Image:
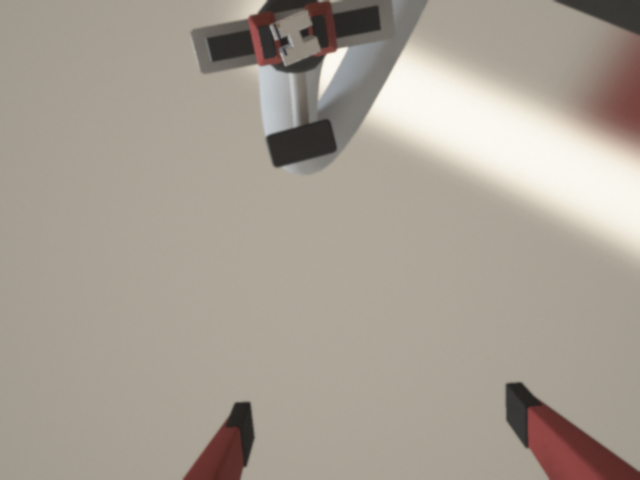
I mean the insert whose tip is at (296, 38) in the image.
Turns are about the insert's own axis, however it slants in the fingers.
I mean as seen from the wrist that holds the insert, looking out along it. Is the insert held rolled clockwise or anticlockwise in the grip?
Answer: Clockwise
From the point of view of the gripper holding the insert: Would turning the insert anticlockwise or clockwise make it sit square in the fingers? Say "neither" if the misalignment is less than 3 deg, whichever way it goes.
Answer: Anticlockwise
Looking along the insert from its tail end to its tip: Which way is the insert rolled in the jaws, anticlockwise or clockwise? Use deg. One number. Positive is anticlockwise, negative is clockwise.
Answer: -11
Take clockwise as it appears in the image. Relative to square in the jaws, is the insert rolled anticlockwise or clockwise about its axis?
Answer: Anticlockwise
